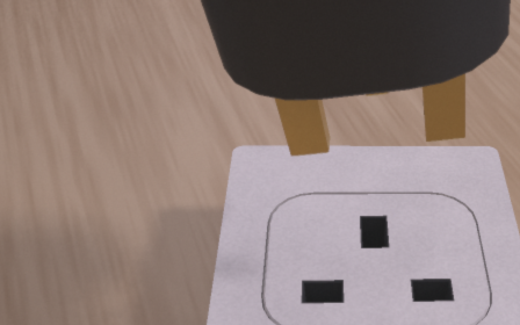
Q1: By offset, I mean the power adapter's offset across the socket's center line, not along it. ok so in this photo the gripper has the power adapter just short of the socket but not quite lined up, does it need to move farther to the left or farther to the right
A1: farther to the right

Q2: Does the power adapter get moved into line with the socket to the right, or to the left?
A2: right

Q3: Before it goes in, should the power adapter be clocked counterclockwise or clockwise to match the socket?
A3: counterclockwise

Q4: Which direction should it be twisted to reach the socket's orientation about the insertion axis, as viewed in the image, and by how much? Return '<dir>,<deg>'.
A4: counterclockwise,2

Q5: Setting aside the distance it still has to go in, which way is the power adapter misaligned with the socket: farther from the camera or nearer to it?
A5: Farther

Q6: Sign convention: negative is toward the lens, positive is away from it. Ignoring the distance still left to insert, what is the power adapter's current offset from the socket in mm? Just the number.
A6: 5.0

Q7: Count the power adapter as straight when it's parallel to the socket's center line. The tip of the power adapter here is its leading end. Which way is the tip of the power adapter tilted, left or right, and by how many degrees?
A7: Right, 9 degrees

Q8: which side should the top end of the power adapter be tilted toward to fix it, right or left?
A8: right
